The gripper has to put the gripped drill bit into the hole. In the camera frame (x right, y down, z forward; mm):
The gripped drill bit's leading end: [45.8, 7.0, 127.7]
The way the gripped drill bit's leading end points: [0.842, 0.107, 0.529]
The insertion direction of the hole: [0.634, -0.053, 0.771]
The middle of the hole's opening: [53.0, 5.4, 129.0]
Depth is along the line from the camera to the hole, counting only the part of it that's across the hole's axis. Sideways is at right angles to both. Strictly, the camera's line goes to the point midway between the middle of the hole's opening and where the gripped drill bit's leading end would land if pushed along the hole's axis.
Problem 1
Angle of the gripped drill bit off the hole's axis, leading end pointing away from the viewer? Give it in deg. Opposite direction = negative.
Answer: -15

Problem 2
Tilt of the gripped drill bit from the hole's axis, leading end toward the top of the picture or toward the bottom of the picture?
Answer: down

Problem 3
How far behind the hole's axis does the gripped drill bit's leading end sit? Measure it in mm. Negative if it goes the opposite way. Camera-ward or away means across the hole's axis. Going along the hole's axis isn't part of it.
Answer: 5.0
